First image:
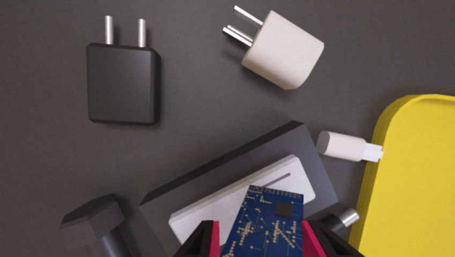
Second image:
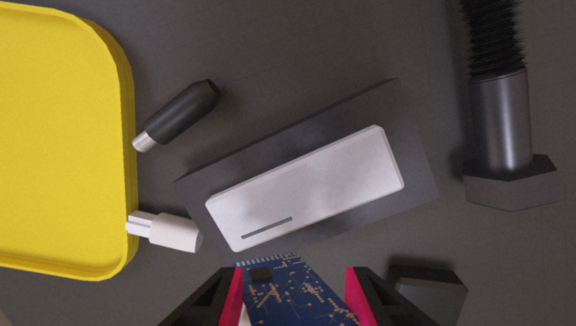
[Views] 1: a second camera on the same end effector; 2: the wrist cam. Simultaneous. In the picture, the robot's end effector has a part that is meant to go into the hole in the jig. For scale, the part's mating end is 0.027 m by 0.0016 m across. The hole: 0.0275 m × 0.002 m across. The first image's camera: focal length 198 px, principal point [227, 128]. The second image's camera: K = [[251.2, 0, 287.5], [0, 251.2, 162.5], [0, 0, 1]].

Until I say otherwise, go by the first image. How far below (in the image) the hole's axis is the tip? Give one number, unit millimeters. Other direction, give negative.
-4
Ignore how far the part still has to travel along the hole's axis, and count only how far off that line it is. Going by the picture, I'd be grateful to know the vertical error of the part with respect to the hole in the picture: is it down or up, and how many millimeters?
Up, 4 mm
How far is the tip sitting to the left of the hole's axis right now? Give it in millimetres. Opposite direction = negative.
+2
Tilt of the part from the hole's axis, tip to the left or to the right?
Right
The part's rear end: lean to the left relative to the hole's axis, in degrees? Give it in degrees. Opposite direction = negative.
+24
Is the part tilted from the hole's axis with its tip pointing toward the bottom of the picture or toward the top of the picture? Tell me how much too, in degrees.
Up, 12 deg
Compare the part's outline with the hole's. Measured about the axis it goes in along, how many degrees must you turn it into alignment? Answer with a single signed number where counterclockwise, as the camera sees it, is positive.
+26 degrees
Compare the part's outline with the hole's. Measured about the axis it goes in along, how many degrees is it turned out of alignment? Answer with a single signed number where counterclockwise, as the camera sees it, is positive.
-26 degrees
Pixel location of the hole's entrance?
[270, 183]
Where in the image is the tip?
[275, 190]
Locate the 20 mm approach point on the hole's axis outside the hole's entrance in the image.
[281, 200]
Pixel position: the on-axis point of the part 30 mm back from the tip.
[265, 238]
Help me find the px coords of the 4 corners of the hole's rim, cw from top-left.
[249, 192], [289, 172], [291, 175], [250, 195]
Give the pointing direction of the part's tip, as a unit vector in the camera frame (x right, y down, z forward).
[0.35, -0.35, 0.87]
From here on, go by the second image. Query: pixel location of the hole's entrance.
[266, 228]
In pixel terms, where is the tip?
[265, 258]
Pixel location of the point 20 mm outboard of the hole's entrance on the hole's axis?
[258, 254]
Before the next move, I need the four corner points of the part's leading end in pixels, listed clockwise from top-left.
[232, 263], [294, 251], [295, 255], [232, 266]
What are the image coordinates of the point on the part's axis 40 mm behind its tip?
[303, 319]
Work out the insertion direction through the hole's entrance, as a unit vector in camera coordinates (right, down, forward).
[0.07, -0.28, 0.96]
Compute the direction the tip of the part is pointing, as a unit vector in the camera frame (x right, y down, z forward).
[-0.35, -0.06, 0.94]
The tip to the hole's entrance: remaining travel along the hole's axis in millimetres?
17 mm
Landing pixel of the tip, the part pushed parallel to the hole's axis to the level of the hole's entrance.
[270, 236]
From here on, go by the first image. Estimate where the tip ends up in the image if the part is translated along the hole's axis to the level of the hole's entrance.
[266, 177]
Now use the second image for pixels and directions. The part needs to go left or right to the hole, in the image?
Left
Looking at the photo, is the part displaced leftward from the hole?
No
